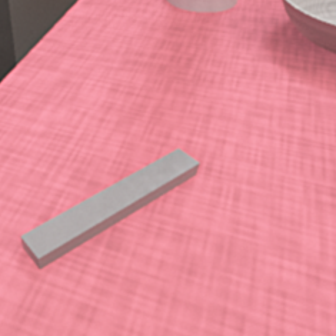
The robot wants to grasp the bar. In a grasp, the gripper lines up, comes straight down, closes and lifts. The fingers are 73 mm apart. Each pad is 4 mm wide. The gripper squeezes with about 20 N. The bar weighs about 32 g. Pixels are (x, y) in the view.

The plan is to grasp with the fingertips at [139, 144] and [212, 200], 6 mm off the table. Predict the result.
It's held firmly, and lifts cleanly.
